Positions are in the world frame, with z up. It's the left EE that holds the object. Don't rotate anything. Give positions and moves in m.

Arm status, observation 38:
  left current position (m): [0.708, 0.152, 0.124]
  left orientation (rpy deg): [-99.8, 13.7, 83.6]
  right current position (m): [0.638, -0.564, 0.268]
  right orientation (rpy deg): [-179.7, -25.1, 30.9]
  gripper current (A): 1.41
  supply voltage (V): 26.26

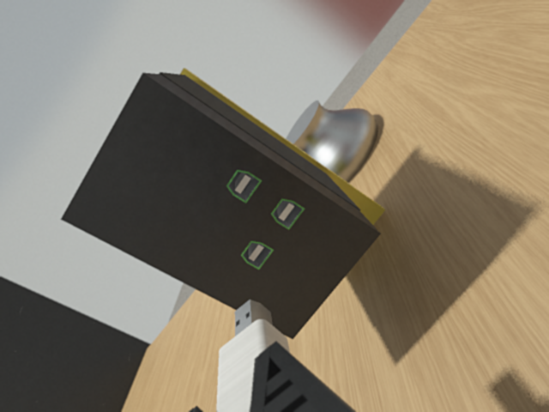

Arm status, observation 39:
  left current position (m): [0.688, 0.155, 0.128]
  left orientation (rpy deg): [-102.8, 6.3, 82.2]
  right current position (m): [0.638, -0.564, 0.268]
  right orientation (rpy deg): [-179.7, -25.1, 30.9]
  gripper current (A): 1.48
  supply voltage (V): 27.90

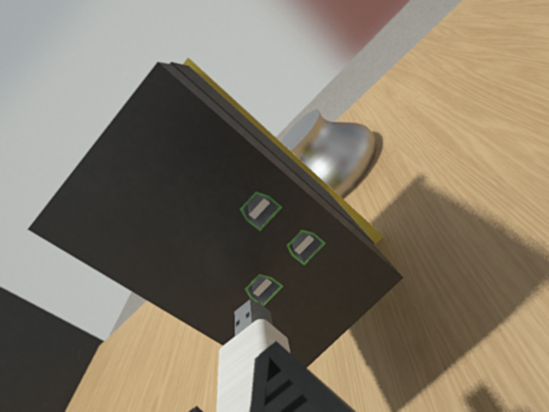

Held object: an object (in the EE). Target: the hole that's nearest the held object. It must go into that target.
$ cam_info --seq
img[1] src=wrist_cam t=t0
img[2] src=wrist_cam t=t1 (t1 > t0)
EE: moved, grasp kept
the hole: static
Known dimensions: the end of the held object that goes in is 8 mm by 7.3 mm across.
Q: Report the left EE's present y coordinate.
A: 0.155
